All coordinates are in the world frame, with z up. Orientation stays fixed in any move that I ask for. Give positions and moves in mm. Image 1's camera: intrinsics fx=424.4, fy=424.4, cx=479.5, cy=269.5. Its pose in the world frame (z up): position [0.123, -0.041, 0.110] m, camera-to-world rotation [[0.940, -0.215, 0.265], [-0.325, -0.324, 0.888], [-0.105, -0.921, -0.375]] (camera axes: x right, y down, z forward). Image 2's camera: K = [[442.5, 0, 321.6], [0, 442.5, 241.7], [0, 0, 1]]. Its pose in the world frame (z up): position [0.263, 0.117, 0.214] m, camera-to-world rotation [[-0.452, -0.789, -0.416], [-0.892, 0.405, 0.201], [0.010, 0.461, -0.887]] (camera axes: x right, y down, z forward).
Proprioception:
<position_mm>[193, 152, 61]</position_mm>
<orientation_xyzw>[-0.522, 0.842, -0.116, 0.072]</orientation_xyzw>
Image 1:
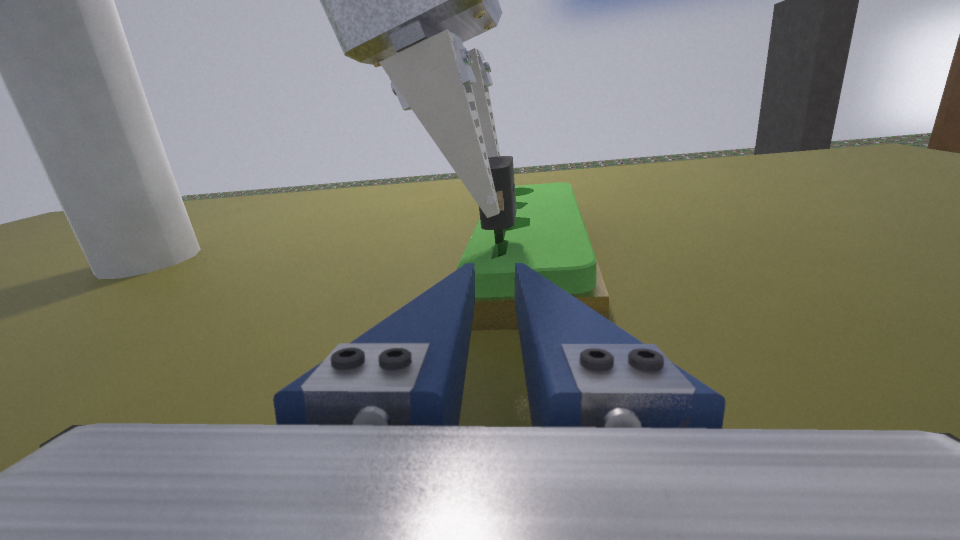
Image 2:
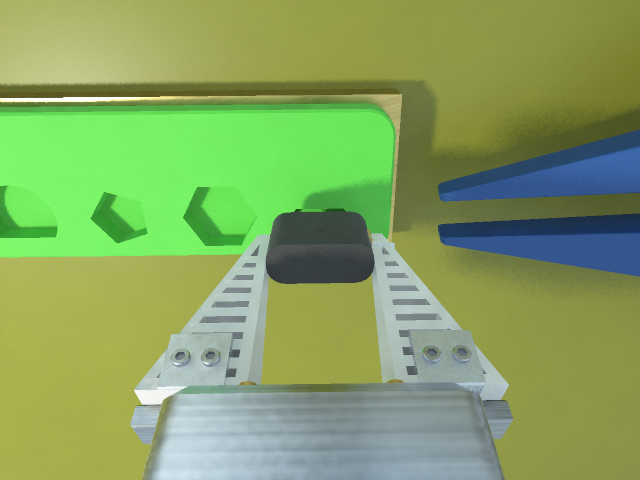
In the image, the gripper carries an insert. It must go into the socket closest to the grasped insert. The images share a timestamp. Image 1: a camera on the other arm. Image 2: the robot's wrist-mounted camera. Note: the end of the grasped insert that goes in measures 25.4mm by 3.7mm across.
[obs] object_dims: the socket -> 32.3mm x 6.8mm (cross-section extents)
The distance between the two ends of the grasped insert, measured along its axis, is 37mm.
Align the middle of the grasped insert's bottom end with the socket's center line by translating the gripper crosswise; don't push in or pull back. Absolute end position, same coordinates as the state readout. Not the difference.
[192, 152, 61]

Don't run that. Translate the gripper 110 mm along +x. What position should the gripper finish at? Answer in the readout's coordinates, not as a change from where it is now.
[303, 152, 61]

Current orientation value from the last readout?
[-0.522, 0.842, -0.116, 0.072]
